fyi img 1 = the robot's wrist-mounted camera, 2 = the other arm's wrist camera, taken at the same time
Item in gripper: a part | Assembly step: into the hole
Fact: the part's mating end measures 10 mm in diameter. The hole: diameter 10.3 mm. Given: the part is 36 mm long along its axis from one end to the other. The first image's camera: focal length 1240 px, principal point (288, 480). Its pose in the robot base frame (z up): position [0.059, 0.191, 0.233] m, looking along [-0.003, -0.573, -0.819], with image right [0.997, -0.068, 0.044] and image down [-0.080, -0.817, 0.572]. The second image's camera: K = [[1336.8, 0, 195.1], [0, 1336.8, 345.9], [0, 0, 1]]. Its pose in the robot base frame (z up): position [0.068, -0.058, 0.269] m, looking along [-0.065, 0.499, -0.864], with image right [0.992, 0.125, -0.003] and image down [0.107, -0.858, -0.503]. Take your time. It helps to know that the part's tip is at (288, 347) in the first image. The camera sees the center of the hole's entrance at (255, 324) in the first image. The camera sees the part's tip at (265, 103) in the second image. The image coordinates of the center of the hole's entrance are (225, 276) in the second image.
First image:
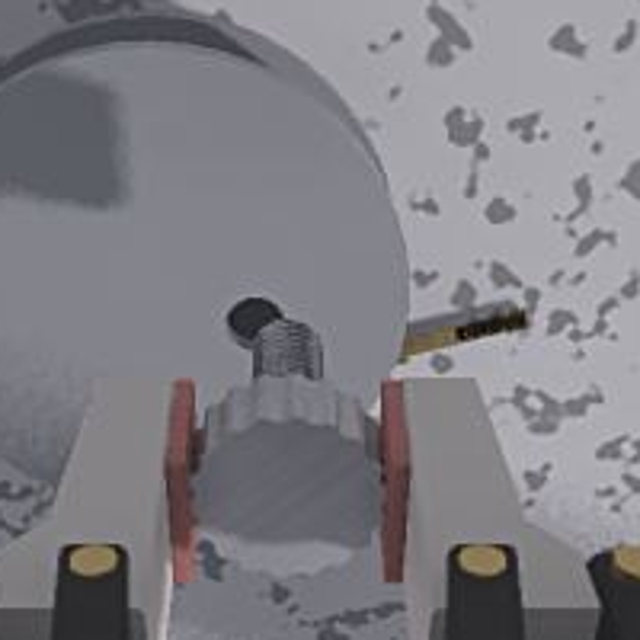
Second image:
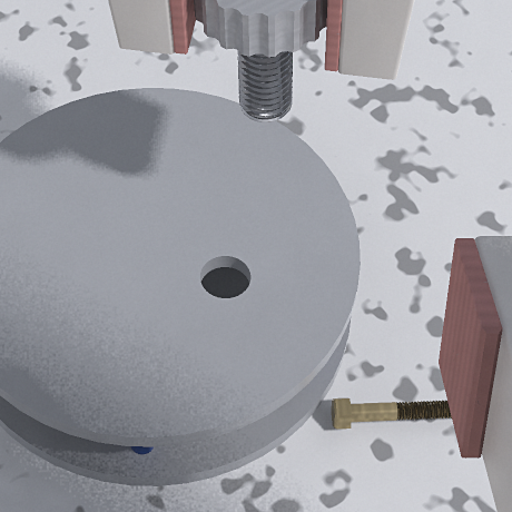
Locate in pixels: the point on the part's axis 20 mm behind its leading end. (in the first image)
(288, 426)
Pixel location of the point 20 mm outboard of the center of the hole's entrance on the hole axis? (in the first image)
(258, 382)
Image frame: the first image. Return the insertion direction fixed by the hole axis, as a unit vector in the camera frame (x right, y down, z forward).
[-0.04, -0.57, 0.82]
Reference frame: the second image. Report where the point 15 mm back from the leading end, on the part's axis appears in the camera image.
(265, 47)
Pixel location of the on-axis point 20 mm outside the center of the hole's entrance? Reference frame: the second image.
(227, 219)
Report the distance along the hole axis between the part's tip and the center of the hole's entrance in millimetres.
37 mm
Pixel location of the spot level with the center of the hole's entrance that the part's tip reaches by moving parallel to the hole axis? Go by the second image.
(258, 219)
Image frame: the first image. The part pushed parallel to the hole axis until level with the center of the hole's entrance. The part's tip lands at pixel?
(278, 240)
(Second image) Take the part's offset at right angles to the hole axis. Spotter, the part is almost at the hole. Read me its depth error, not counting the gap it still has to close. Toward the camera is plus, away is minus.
-15 mm
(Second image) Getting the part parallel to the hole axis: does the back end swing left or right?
Right
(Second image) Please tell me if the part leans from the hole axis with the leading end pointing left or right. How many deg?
Right, 3°
